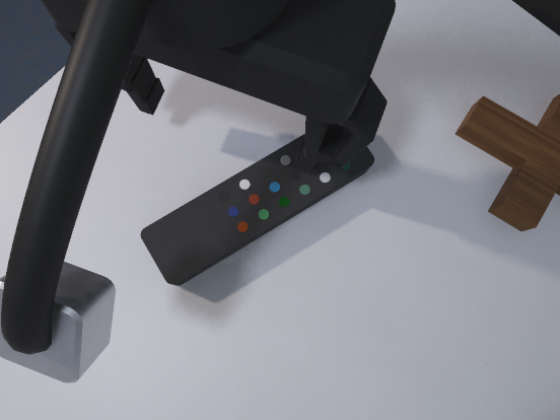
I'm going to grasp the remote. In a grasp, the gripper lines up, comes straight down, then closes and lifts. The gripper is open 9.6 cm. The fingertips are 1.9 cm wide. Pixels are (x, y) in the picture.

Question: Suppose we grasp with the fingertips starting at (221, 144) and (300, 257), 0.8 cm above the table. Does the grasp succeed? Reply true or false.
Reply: true
